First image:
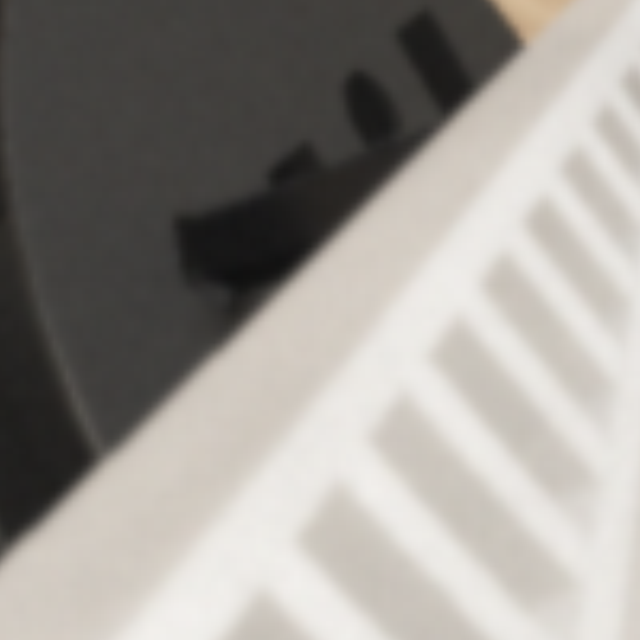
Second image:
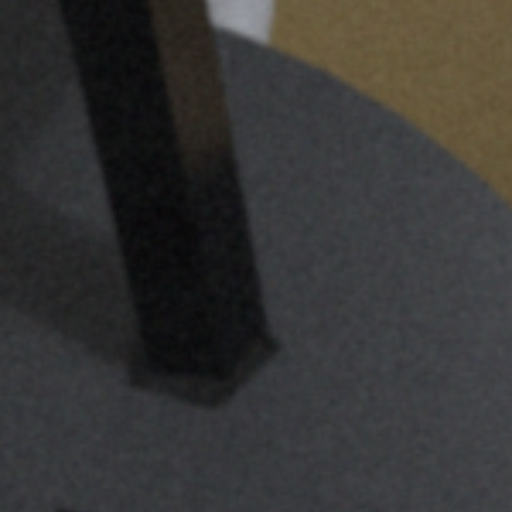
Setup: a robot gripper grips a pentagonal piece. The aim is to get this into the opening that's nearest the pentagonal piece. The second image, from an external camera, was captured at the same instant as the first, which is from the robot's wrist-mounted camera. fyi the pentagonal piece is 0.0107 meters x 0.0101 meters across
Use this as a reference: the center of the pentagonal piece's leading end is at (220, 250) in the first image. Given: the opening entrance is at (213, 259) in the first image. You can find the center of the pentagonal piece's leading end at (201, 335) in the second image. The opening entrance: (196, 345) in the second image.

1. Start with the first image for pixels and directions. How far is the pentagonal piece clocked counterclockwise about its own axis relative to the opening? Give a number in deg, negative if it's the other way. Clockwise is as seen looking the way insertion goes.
12

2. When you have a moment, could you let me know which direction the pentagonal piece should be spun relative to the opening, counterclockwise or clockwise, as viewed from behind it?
Clockwise

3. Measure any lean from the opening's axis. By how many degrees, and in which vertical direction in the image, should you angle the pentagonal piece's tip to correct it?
4° down

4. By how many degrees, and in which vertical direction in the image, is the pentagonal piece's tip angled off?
4° up

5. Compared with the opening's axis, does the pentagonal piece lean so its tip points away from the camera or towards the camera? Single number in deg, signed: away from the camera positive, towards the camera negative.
2

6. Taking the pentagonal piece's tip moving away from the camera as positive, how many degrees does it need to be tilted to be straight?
-2°
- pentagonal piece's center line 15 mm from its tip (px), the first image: (324, 214)
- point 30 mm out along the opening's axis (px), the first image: (423, 162)
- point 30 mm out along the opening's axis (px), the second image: (151, 91)
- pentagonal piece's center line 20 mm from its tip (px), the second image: (162, 158)
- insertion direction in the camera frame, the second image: [0.06, 0.57, 0.82]
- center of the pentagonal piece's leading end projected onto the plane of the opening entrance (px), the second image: (203, 347)
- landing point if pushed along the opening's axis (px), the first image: (210, 254)

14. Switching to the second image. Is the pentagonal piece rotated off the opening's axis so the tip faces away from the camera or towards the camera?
towards

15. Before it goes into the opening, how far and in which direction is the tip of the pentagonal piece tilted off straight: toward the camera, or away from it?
5° toward the camera
